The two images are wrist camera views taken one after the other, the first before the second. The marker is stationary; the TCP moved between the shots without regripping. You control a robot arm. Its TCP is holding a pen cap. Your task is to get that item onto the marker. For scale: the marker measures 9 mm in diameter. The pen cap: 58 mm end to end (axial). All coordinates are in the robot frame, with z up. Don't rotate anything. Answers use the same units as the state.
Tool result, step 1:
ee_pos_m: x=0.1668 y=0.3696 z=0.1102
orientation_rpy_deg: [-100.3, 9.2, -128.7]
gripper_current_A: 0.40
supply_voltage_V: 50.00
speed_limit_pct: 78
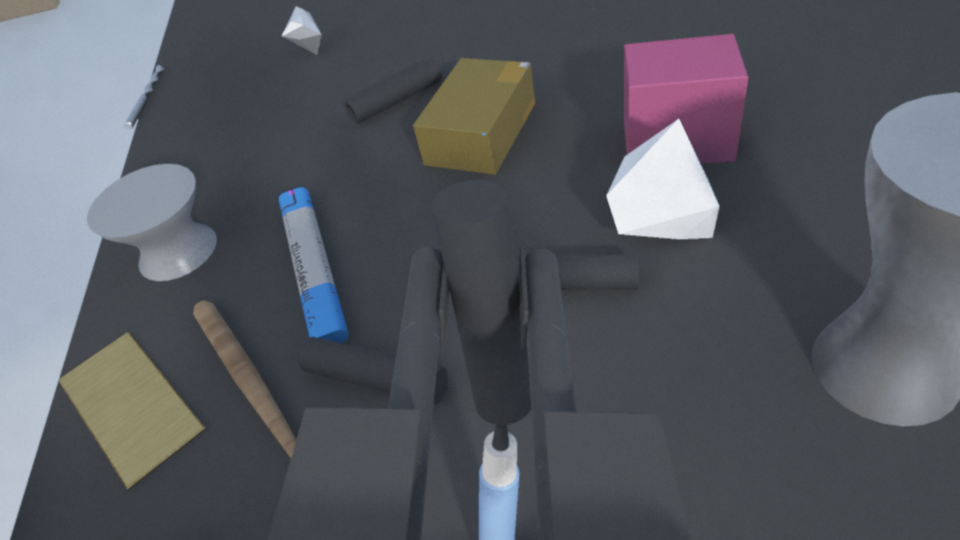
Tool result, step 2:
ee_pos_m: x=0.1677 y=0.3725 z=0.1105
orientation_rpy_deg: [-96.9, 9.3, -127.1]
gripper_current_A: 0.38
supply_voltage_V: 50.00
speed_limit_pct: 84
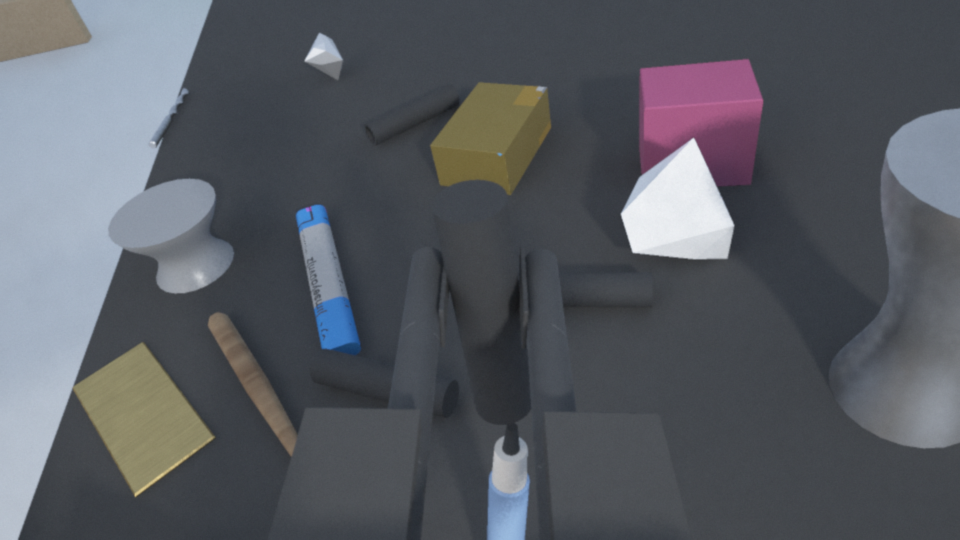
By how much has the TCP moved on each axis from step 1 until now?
x=0.0009 y=0.0029 z=0.0003
